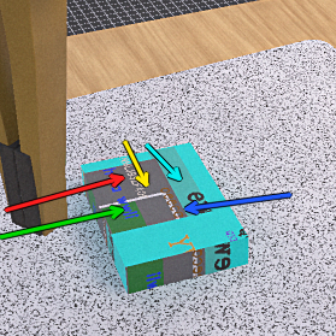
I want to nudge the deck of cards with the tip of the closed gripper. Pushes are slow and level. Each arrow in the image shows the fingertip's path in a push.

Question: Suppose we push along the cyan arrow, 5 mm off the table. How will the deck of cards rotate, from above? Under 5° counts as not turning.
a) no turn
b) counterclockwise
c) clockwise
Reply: c
